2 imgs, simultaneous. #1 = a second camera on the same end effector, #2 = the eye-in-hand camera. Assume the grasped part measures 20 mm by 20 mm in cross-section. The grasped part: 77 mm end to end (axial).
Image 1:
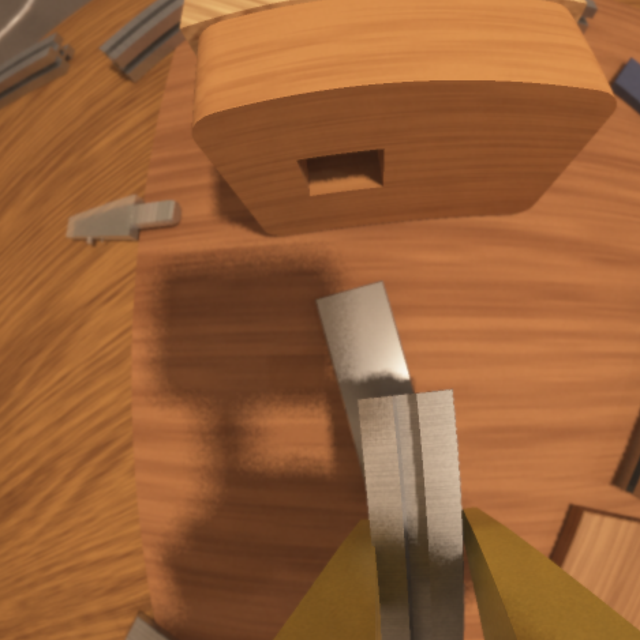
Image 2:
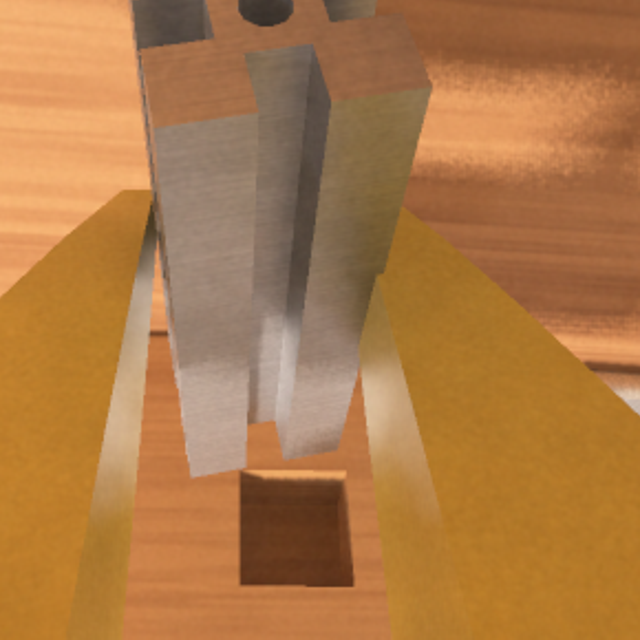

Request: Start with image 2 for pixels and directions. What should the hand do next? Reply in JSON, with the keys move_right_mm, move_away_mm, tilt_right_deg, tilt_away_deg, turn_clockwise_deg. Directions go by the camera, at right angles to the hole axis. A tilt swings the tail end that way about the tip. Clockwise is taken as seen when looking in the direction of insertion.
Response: {"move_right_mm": 9.2, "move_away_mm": 0.4, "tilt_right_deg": 0, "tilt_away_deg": 2, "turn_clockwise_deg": 11}
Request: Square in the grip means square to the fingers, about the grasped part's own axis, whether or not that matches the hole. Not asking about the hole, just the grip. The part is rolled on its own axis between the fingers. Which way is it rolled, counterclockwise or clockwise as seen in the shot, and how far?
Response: Counterclockwise, 11°
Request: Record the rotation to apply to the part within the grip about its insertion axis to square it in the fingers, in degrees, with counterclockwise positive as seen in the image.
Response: -11°
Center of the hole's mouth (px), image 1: (343, 173)
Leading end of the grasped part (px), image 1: (409, 393)
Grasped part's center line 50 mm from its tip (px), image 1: (424, 590)
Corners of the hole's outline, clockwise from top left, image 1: (296, 160), (384, 148), (383, 186), (310, 196)
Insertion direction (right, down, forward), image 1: [-0.10, -0.99, 0.02]
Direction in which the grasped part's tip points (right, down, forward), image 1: [-0.10, -0.99, 0.06]
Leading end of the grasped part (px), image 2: (250, 392)
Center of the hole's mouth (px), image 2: (294, 526)
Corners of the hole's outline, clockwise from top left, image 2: (239, 469), (346, 470), (354, 587), (239, 585)
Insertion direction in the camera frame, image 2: [0.01, 0.65, 0.76]
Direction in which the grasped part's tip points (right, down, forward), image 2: [0.01, 0.62, 0.79]
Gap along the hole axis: 57 mm
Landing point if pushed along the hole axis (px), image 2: (244, 521)
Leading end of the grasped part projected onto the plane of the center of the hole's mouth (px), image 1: (379, 171)
